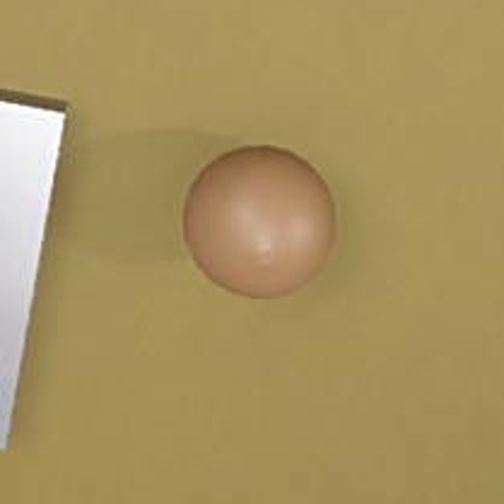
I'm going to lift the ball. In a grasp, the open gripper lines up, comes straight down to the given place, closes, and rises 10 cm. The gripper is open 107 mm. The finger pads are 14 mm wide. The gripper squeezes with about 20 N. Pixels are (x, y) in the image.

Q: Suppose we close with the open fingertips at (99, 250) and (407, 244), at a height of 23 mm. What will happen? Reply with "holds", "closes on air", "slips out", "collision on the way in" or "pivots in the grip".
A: holds
